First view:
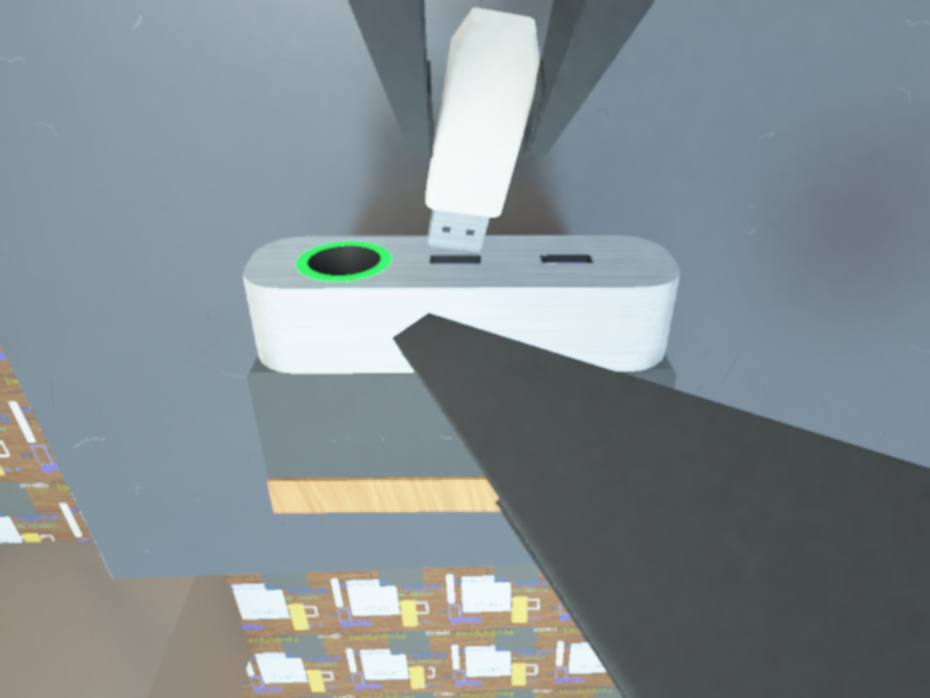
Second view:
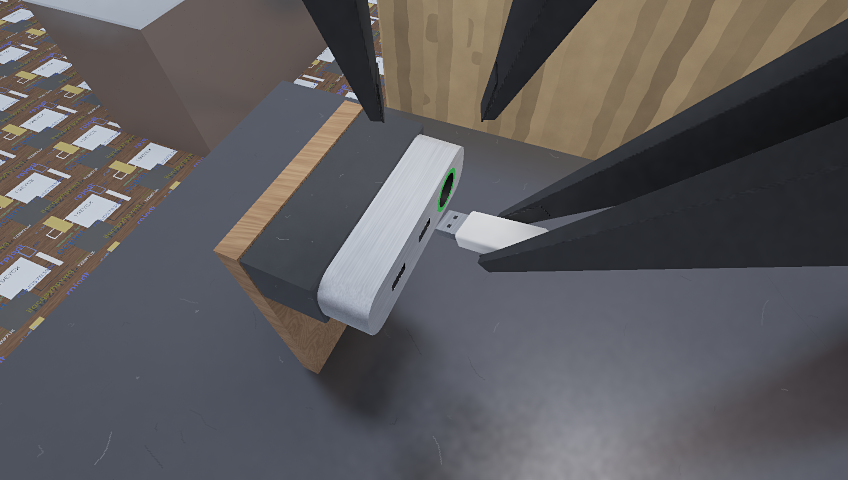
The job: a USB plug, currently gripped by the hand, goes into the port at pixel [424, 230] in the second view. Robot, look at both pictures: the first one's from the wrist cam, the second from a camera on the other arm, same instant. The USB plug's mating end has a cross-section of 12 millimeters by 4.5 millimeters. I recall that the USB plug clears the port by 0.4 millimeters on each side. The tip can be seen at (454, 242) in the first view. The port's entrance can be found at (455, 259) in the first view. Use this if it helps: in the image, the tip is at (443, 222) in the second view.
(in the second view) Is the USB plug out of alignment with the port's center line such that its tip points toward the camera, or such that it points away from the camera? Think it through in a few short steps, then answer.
If it were straight, the USB plug would be seen about 78° from end-on
It's seen about 56° from end-on
Its tail end leans 78 - 56 = 22° toward the camera, so its tip points away from the camera
So: Away
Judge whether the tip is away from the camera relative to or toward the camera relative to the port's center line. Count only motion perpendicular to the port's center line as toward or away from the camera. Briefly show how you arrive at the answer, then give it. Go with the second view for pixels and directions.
The second view: tip at (443, 222), port at (424, 230)
The first view: tip at (454, 242), port at (455, 259)
Let g be the gap along the axis, d the offset away from the second view's camera, and s the offset downward in the second view
s ≈ -6.4 mm
In the second view it looks 6.7 mm out along the axis: 0.97 g + 0.25 d = 6.7
In the first view it looks -0.3 mm across the axis (right is positive): -0.56 d + 0.83 s = -0.3
Solving: g = 9.2 mm, d = -9.0 mm
So: Toward
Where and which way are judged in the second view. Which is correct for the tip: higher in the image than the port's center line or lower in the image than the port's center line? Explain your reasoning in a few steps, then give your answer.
Tip at (443, 222), port at (424, 230)
Gap along the axis ≈ 9.2 mm
Pushed straight in, it lands at (424, 215)
Its miss has a component of 13.8 px up in the image
Scale that way ≈ 2.16 px/mm
Offset = 13.8 / 2.16 = 6.4 mm
So: Higher
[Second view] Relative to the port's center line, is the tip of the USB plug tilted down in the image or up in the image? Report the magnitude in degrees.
3° down
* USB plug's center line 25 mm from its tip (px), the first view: (474, 151)
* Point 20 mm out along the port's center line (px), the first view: (454, 180)
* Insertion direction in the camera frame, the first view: [0.00, 0.84, 0.54]
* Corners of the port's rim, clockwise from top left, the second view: (429, 217), (429, 223), (418, 243), (418, 237)
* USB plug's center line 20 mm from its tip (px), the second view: (481, 232)
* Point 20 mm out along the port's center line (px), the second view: (463, 244)
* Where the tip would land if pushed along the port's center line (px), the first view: (454, 279)
